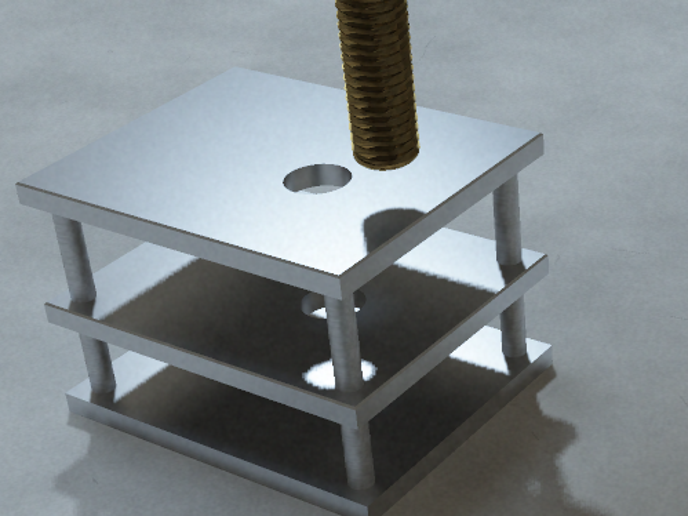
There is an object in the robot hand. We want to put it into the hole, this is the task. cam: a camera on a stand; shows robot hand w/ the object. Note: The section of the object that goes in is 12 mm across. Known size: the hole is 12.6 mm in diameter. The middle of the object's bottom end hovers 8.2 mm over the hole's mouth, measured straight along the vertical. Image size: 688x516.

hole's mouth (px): x=317, y=178
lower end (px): x=386, y=153
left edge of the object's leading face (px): x=353, y=156
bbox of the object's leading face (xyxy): [353, 135, 419, 171]
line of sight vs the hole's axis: 65°
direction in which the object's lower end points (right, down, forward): [0.06, 0.74, 0.67]
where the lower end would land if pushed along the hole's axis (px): x=390, y=196

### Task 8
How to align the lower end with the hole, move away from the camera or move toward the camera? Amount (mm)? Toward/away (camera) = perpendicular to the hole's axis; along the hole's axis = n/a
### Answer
away, 10.2 mm

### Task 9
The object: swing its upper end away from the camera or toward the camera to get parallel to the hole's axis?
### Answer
away

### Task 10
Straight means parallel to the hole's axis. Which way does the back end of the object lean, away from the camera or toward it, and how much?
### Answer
Toward the camera, 8 degrees.

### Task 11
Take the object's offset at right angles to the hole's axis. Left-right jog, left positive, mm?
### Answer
12.6 mm
